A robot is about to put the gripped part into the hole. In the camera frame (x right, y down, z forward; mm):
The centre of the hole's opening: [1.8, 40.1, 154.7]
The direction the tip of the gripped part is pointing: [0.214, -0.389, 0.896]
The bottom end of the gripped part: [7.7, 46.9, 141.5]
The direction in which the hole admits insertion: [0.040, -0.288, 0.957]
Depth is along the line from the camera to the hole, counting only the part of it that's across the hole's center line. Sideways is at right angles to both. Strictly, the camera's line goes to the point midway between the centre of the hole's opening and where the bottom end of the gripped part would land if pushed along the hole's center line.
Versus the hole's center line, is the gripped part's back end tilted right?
No
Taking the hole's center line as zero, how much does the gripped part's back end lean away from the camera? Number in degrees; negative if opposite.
6.7
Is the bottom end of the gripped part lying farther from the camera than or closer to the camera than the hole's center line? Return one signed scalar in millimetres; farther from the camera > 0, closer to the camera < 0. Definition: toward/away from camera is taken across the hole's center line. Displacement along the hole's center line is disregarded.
2.7
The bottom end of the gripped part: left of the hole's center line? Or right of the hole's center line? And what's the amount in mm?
Right, 6.5 mm
